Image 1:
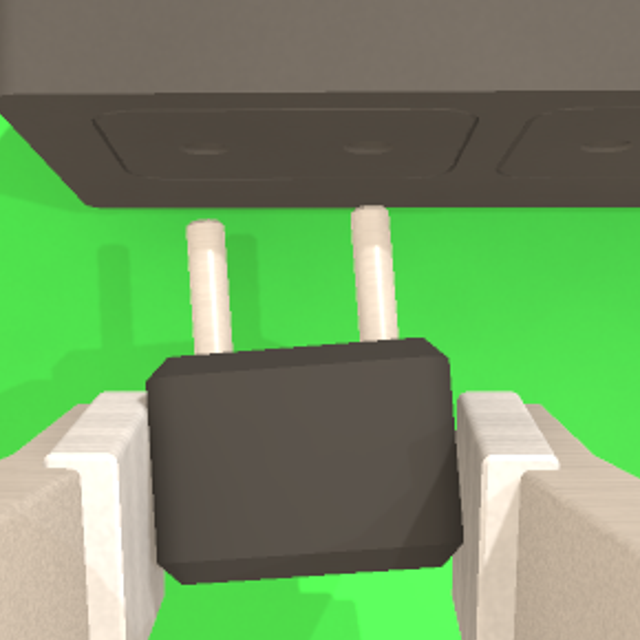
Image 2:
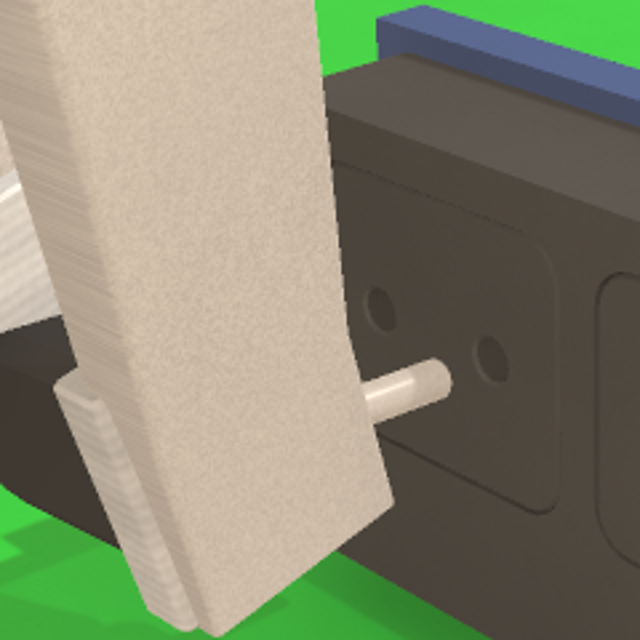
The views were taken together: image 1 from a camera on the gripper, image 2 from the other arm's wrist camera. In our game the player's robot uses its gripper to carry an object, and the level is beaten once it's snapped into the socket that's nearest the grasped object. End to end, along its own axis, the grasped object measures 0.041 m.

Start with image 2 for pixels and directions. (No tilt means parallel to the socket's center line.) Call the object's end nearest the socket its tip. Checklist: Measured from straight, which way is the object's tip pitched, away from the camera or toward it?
The tip is pitched 6° away from the camera.
